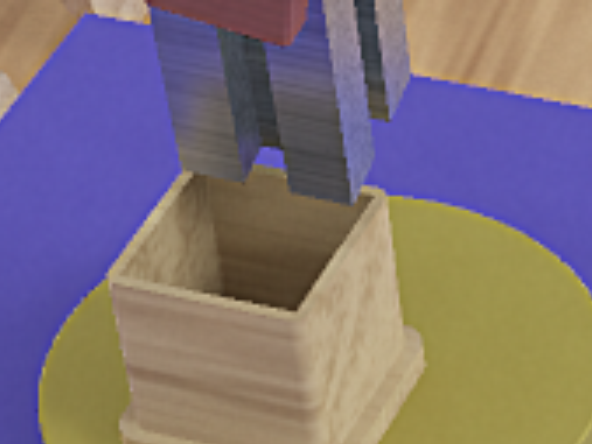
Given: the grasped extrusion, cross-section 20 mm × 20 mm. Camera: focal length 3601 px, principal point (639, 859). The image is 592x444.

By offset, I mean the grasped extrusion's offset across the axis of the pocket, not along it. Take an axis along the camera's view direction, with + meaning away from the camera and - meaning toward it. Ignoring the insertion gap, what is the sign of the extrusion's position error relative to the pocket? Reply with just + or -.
+

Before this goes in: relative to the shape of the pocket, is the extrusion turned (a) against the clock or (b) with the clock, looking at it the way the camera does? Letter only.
a

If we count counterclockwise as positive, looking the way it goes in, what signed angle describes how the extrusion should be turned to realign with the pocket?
-4°

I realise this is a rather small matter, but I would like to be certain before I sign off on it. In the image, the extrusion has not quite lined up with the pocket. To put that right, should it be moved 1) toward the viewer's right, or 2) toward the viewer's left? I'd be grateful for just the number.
2

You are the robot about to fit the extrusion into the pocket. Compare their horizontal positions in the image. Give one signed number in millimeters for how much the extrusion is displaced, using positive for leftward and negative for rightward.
-7.2 mm

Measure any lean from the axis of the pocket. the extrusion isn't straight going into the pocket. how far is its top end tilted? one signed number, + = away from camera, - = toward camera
-11°

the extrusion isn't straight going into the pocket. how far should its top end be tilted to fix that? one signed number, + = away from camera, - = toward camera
+11°

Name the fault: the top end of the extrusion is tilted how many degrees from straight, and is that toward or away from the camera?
11 degrees toward the camera
